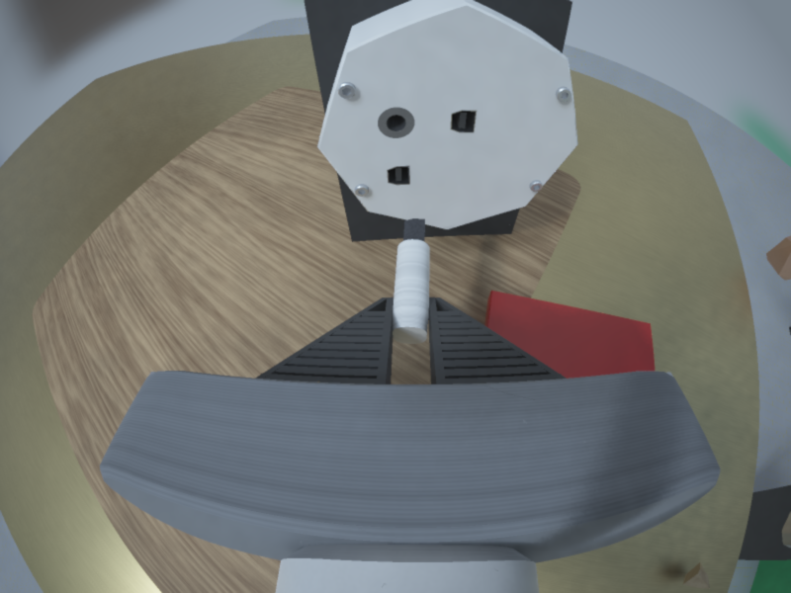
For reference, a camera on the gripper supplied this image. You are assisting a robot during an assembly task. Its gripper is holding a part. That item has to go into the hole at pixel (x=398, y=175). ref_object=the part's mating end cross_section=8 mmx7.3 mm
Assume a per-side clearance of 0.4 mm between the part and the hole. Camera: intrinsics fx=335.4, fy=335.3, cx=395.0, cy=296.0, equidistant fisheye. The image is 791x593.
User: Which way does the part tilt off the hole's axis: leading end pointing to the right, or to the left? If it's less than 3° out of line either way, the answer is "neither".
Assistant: Right
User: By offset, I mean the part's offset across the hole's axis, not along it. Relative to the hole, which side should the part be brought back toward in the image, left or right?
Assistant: Left
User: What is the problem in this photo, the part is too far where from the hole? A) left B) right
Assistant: B
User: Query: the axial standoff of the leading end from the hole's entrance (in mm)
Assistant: 18.1 mm
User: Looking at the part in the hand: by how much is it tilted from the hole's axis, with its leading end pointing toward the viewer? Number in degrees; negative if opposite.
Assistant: 1
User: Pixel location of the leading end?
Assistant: (414, 225)
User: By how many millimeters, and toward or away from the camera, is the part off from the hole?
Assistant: 9.5 mm away from the camera.
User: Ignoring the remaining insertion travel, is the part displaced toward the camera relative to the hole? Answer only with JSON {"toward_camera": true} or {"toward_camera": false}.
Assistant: {"toward_camera": false}
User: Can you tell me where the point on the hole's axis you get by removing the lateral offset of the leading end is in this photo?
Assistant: (401, 208)
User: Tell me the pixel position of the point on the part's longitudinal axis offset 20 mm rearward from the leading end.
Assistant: (412, 270)
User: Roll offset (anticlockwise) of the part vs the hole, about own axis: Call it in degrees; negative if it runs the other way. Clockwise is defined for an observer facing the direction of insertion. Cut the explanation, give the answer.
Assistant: 0
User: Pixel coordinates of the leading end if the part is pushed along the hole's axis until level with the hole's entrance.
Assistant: (411, 192)
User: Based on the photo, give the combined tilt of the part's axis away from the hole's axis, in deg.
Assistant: 6°
